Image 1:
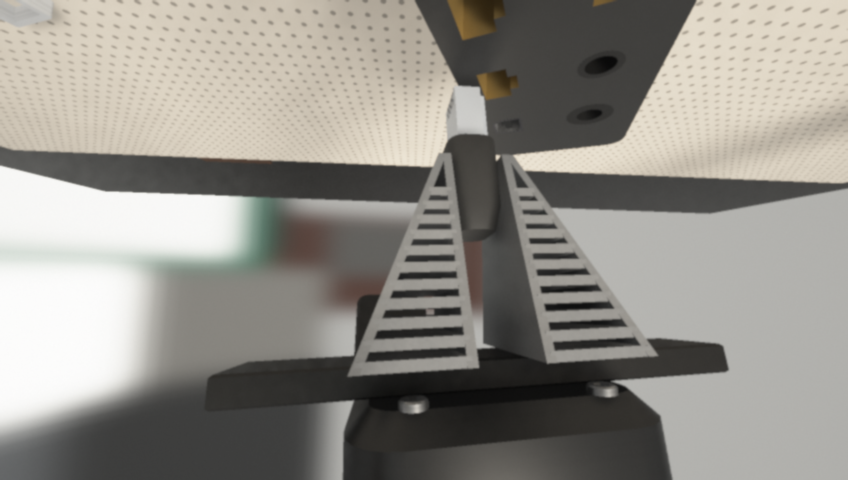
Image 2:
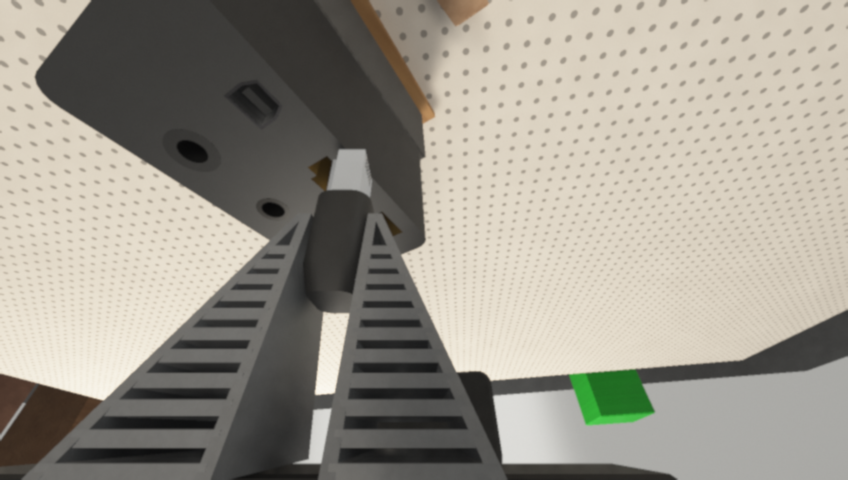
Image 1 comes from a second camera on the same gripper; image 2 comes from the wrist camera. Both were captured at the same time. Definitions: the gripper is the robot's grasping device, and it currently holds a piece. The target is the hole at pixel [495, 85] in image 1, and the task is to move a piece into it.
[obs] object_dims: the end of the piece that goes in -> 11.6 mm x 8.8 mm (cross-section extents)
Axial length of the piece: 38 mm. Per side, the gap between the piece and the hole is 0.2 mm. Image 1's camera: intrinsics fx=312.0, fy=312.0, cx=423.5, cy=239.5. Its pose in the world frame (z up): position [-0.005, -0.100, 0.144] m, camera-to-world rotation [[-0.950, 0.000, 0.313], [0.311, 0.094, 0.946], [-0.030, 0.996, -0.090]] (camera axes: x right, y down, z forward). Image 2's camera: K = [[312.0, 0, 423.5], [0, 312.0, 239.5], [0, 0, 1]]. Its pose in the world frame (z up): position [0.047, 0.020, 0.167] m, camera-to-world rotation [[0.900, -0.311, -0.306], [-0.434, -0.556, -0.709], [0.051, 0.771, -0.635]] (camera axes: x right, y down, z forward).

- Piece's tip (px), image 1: (461, 100)
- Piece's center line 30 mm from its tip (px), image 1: (469, 204)
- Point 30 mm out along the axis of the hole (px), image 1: (494, 198)
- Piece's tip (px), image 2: (356, 165)
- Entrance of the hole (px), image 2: (332, 176)
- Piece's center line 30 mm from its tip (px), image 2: (340, 267)
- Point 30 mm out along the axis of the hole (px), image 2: (314, 264)
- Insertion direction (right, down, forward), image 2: [-0.05, -0.77, 0.64]
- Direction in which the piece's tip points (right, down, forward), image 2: [0.00, -0.85, 0.52]
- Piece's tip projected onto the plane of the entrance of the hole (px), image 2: (357, 161)
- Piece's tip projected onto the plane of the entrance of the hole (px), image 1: (461, 93)
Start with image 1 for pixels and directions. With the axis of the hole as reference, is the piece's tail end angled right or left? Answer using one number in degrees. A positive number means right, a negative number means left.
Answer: 5
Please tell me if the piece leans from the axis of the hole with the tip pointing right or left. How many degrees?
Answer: Left, 5°
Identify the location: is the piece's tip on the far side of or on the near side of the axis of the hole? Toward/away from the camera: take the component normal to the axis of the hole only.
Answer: Far side
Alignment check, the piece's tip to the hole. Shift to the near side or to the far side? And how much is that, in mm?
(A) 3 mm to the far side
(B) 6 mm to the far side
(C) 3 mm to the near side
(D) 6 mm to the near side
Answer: C
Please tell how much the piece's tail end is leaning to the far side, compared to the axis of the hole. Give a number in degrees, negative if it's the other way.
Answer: -7
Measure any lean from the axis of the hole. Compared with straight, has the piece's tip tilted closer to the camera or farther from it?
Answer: Farther from the camera.
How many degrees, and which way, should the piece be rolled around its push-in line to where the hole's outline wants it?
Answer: 30° counterclockwise.
